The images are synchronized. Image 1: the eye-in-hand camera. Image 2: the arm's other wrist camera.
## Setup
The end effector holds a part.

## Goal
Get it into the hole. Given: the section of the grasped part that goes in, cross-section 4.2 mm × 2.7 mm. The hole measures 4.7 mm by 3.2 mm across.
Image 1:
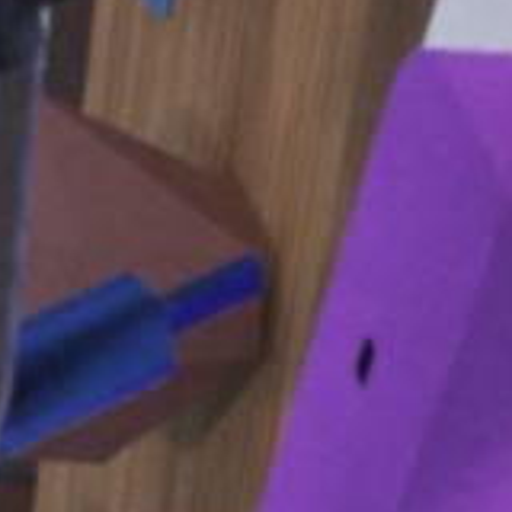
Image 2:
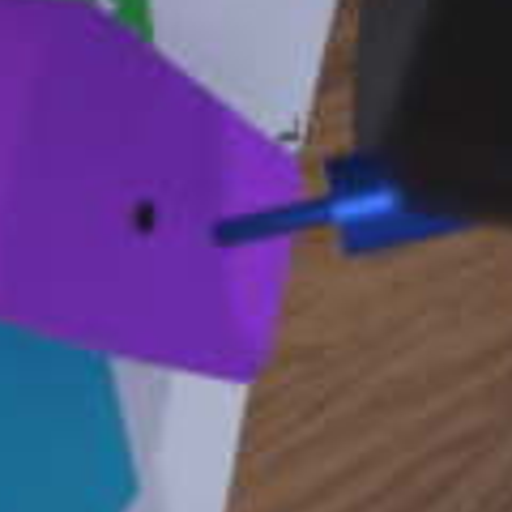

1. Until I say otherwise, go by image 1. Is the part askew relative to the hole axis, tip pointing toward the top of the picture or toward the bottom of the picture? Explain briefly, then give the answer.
Tip at [254, 273]
20 mm back along its center line: [78, 357]
If it were straight, that would be at [49, 263]
The difference has a component of 92.3 px toward the bottom of the picture
At about 10.56 px/mm, that's 92.3 / 10.56 = 8.7 mm
Its back end leans asin(8.7 / 20) = 26° that way, so its tip points toward the top of the picture
So: up
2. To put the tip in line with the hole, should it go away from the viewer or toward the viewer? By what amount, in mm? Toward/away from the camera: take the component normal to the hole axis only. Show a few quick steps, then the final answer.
Image 1: tip at [254, 273], hole at [364, 361]
Image 2: tip at [214, 236], hole at [145, 217]
Let g be the gap along the axis, d the offset away from image 1's camera, and s the offset downward in image 1
s ≈ -8.0 mm
In image 1 it looks 10.8 mm out along the axis: 0.94 g + 0.34 d + 0.01 s = 10.8
In image 2 it looks 0.6 mm across the axis (down is positive): 0.89 d - 0.45 s = 0.6
Solving: g = 12.8 mm, d = -3.4 mm
So: 3.4 mm away
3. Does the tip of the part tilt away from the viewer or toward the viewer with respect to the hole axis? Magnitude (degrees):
14° away
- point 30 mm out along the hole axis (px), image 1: [65, 347]
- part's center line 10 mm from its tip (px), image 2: [308, 214]
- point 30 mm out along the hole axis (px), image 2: [396, 263]
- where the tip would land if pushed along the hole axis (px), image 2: [108, 216]
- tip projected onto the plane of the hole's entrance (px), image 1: [384, 279]
